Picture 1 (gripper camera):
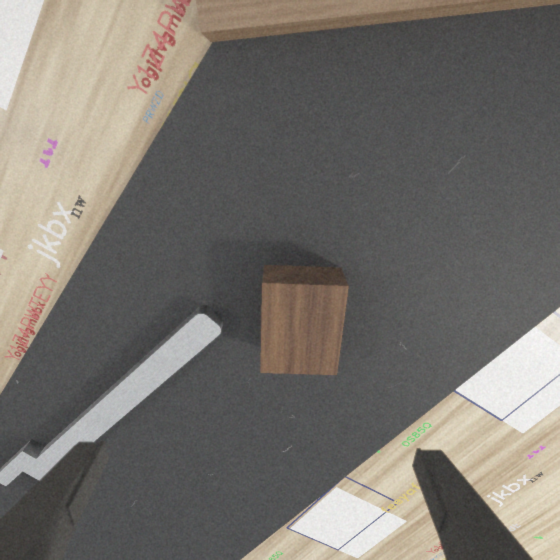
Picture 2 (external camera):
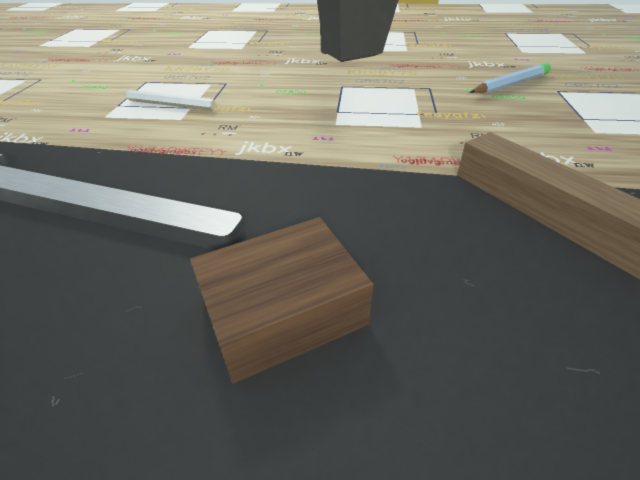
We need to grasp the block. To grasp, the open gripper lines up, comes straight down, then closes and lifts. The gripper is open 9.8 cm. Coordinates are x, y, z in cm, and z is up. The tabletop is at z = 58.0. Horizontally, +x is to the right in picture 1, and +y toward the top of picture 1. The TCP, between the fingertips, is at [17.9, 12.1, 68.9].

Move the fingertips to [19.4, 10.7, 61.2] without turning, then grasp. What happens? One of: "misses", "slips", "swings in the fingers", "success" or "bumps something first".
misses

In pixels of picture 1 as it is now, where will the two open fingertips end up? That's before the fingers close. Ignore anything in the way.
[203, 345] and [389, 350]

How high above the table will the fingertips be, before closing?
3.2 cm

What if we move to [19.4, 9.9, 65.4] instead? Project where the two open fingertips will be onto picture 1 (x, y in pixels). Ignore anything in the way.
[187, 418] and [414, 423]

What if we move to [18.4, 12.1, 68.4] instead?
[128, 436] and [423, 443]

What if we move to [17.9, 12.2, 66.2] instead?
[136, 389] and [390, 395]
